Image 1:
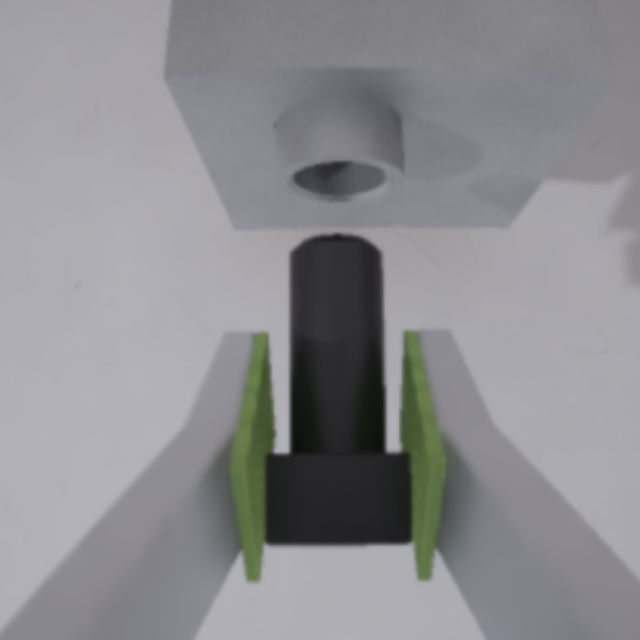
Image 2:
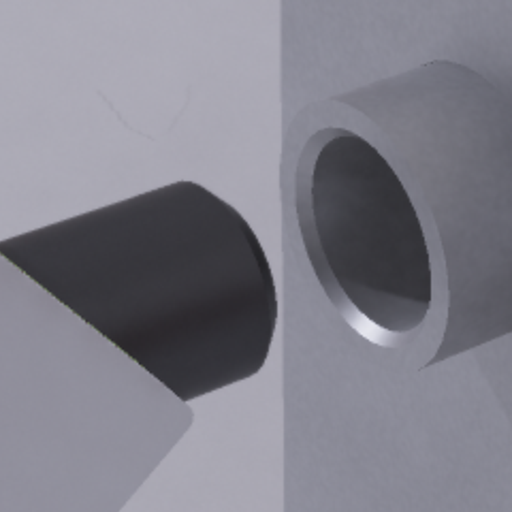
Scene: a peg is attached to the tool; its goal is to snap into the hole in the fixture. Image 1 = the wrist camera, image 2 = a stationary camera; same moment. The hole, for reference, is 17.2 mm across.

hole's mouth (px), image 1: (340, 183)
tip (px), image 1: (335, 244)
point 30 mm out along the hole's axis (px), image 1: (343, 343)
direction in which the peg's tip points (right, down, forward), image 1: [-0.01, -1.00, 0.09]
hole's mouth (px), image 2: (361, 238)
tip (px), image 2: (232, 272)
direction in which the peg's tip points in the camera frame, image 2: [0.76, -0.36, 0.54]
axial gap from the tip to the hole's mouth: 0.012 m
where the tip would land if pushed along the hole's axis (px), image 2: (353, 228)
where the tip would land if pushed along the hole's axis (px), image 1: (334, 182)

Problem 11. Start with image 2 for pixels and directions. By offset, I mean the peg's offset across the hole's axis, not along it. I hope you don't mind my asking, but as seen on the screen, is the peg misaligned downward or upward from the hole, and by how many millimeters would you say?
Upward, 1 mm

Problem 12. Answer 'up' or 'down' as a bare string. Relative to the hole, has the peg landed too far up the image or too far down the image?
up

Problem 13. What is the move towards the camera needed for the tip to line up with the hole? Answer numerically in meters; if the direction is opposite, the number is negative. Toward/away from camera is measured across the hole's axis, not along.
+0.001

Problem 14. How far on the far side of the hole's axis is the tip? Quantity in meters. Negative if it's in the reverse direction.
+0.001

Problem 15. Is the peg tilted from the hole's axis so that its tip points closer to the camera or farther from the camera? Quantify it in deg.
0°

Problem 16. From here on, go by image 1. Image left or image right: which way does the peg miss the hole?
Image left

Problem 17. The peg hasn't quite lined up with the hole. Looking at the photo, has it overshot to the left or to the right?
It has overshot to the left.
